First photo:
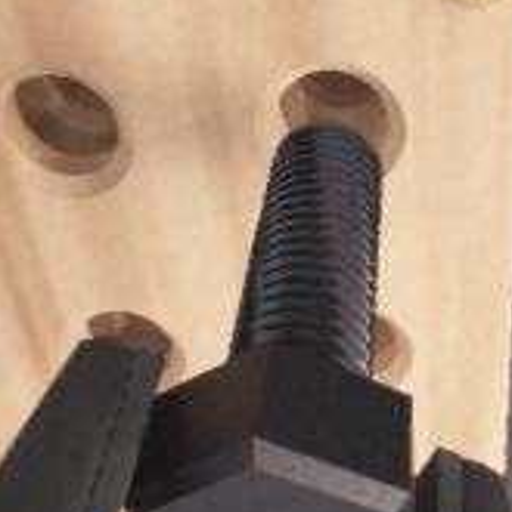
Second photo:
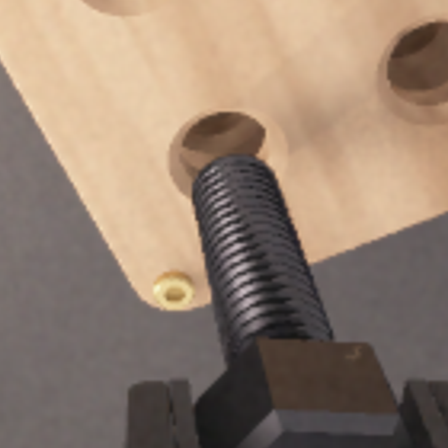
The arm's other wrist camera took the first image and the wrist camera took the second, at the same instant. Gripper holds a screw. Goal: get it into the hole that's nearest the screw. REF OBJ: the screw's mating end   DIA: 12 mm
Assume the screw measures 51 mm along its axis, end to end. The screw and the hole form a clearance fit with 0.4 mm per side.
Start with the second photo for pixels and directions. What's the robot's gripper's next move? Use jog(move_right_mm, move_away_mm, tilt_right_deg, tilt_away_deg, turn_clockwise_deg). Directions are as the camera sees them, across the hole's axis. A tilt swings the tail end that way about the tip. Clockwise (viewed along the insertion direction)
jog(0.3, 0.0, 0, 0, 0)
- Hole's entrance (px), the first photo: [330, 131]
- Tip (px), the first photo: [328, 167]
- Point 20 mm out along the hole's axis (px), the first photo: [315, 233]
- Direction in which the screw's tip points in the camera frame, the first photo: [0.00, -0.65, 0.76]
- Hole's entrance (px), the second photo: [227, 158]
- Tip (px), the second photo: [234, 189]
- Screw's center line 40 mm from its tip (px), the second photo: [296, 412]
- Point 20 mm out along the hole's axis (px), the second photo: [251, 243]
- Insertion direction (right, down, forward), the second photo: [0.00, -0.45, 0.89]
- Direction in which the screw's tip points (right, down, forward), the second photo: [0.00, -0.45, 0.89]
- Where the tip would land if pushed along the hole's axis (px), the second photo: [225, 159]
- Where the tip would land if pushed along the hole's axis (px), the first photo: [333, 131]
